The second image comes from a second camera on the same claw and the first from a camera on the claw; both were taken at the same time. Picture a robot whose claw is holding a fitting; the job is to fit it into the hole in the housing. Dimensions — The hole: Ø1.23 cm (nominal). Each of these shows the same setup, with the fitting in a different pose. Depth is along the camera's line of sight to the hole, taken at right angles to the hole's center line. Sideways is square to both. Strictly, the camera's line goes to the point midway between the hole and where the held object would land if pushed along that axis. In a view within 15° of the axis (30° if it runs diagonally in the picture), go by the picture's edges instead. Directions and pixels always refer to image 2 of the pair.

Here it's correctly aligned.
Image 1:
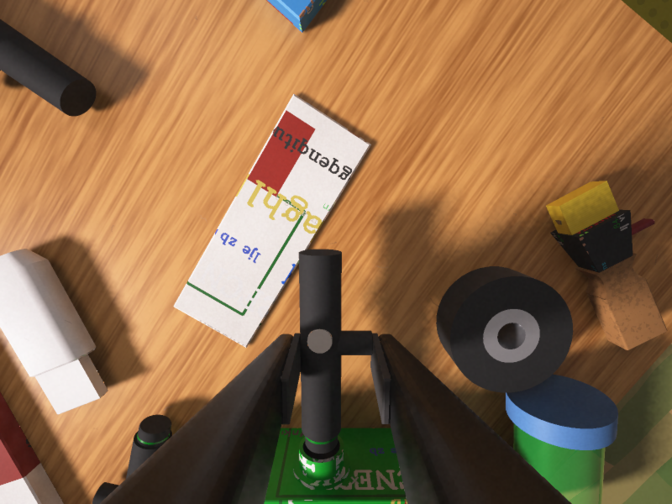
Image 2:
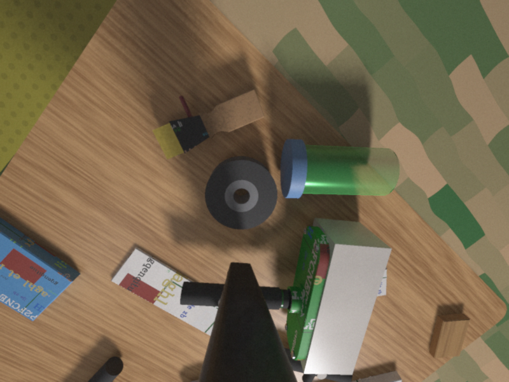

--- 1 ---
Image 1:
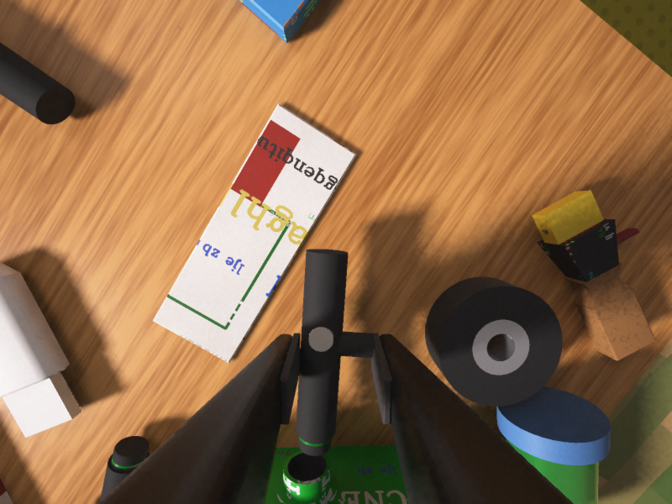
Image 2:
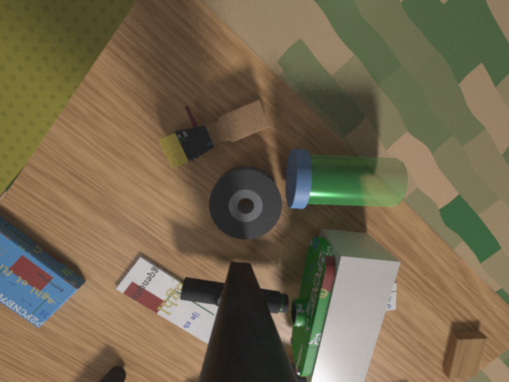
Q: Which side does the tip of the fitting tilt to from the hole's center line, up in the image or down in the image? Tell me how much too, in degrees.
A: 3° down
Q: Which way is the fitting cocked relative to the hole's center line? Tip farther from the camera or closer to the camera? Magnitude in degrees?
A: 2° farther
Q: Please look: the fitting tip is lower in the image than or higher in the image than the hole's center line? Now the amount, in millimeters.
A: 4 mm higher
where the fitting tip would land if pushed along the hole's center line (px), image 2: (293, 303)
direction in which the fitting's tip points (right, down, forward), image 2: [0.98, 0.18, 0.07]

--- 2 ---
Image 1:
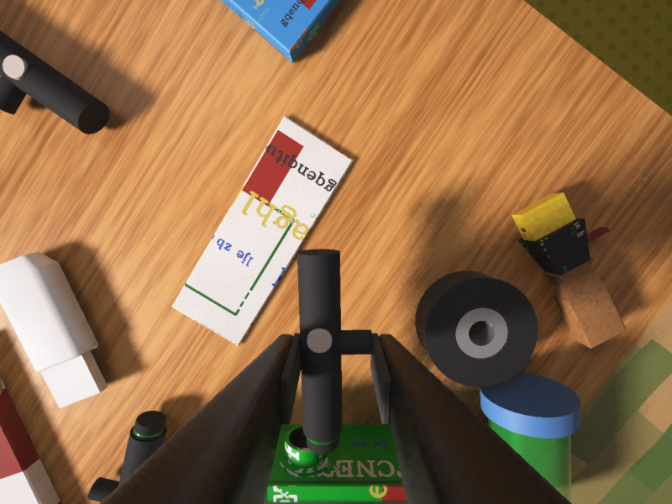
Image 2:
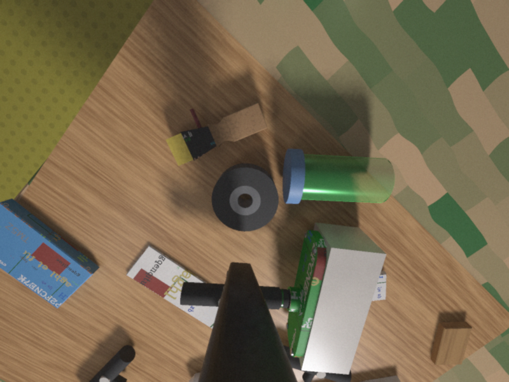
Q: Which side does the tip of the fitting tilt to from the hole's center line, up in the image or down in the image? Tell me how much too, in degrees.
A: 3° up
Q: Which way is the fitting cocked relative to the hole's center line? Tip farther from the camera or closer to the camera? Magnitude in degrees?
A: 1° farther
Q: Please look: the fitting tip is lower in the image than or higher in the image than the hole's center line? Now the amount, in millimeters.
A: 0 mm
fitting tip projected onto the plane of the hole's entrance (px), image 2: (292, 298)
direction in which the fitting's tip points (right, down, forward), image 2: [0.99, 0.09, 0.09]

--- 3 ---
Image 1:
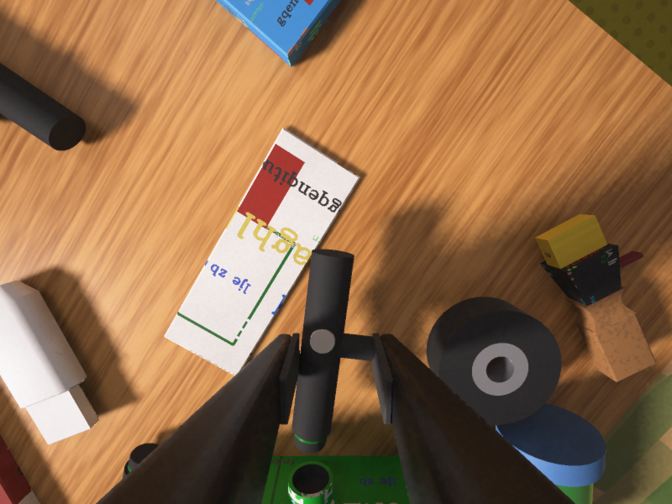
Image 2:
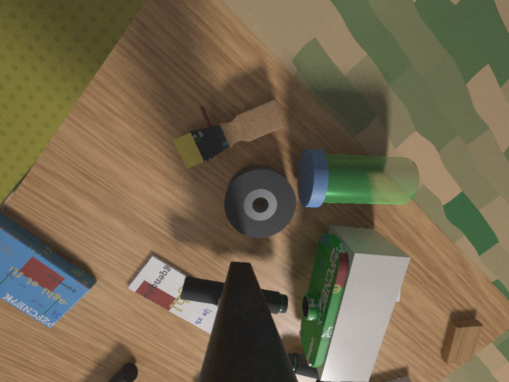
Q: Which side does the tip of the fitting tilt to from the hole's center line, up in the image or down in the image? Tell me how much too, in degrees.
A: 5° down
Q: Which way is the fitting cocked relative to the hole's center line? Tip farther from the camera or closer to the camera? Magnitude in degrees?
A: 5° farther
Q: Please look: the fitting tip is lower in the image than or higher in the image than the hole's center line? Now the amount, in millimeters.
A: 1 mm higher
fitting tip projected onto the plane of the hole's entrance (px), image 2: (304, 305)
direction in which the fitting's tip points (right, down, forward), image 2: [0.97, 0.22, 0.14]

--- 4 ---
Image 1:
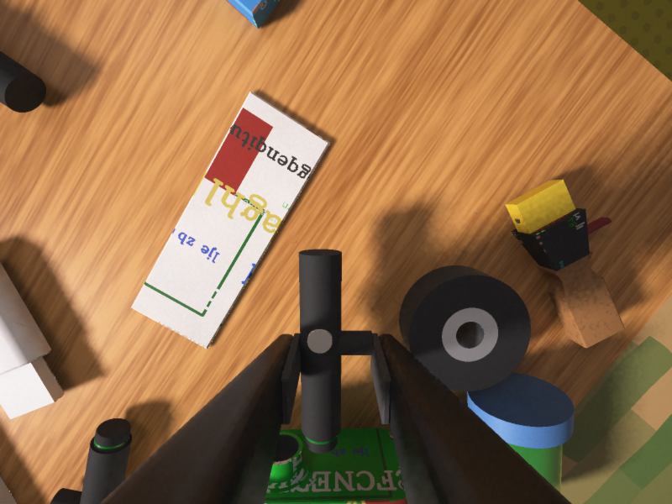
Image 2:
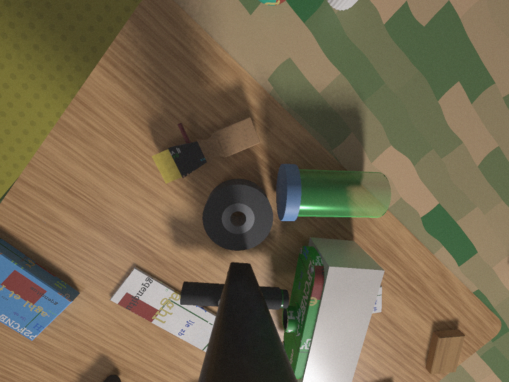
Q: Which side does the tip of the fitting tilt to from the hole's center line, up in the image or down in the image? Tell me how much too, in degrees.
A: 0°
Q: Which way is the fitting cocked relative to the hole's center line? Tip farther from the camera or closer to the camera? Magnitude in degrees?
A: 0°
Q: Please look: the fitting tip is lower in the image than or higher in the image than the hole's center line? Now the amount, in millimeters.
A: 11 mm higher
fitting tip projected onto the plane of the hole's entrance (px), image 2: (288, 298)
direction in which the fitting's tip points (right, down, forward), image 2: [0.99, 0.10, 0.10]
